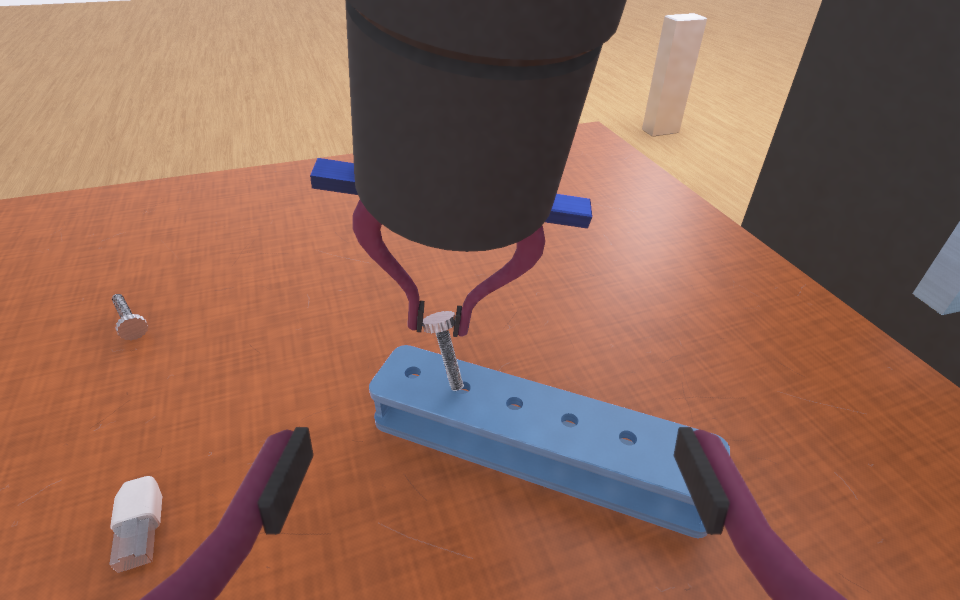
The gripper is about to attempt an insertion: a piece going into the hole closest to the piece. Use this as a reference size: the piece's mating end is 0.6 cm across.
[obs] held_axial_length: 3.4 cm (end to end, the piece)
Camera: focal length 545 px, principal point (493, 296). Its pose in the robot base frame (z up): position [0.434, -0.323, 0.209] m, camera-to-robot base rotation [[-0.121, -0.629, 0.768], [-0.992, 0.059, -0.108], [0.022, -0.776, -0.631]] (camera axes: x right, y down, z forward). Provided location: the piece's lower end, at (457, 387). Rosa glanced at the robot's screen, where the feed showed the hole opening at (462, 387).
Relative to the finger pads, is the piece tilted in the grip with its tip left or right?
right
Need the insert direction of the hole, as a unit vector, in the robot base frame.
[0.00, 0.00, -1.00]
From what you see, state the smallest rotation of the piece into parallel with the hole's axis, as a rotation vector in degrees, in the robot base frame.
[12, -22, 0]
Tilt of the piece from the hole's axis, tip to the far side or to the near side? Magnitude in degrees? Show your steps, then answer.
If it were straight, the piece would be seen about 41° from end-on
It's seen about 64° from end-on
Its back end leans 64 - 41 = 23° to the far side, so its tip points to the near side
Final answer: 23° to the near side
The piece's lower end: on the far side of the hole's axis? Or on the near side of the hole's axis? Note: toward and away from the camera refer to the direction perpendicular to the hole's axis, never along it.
near side
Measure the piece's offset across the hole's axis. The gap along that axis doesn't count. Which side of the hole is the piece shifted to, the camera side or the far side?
The camera side, 1.2 mm.
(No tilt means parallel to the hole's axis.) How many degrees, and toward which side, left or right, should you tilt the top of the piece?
13 degrees, right
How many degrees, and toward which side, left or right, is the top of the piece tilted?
13 degrees, left
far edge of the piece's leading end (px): (458, 384)
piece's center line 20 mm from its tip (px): (446, 346)
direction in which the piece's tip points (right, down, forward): [0.22, 0.93, 0.31]
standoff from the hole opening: 1.3 mm
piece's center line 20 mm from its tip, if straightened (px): (456, 355)
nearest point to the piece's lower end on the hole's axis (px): (462, 385)
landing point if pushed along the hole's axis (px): (457, 389)
